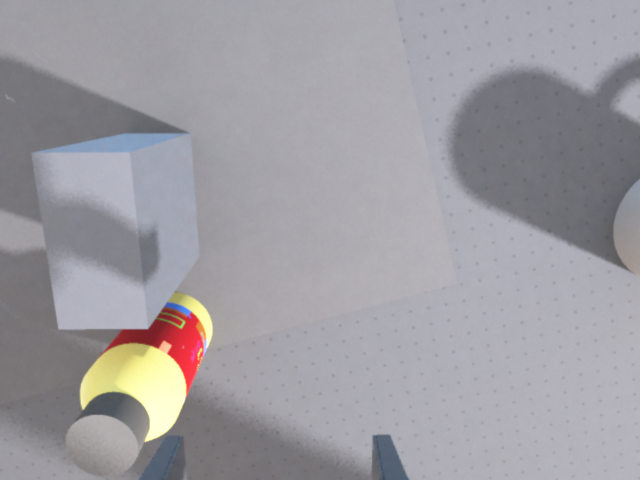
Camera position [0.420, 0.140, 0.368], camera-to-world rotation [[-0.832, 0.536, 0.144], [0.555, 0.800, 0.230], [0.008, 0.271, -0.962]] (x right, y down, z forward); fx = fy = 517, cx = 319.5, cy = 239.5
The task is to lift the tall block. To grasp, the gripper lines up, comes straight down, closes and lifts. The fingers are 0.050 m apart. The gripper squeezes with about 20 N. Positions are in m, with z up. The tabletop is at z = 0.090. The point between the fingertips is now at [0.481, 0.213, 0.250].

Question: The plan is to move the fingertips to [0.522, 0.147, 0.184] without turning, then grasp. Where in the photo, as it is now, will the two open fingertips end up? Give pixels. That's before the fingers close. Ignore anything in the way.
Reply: [31, 266] and [166, 266]

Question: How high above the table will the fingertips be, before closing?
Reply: 0.094 m

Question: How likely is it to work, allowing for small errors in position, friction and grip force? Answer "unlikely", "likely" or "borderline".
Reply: borderline

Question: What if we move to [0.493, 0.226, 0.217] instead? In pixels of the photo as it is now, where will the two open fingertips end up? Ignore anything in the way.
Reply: [202, 438] and [350, 438]

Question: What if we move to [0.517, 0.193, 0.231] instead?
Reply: [65, 427] and [229, 426]
